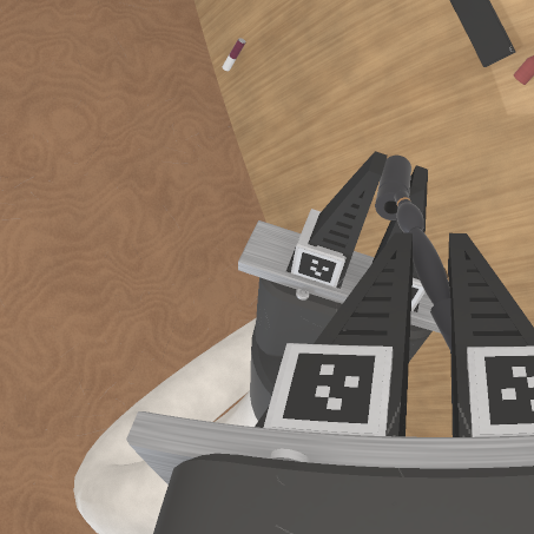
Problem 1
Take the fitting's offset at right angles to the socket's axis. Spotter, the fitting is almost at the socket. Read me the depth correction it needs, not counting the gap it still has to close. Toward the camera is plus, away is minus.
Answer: -4.4 mm
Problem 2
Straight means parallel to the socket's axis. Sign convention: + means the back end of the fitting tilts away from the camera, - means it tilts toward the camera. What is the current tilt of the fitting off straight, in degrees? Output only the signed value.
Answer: +7
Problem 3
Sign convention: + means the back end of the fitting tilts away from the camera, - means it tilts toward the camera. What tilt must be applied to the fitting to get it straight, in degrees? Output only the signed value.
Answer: -7
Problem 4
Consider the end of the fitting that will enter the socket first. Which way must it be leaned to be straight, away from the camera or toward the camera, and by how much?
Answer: Away from the camera, 7°
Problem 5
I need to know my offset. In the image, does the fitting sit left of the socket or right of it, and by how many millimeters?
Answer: Right of it, 2.0 mm
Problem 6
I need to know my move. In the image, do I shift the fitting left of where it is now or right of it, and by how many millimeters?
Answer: Left of it, 2.0 mm
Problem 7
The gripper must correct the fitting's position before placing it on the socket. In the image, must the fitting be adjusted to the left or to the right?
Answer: To the left
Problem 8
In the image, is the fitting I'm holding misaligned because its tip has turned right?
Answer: No
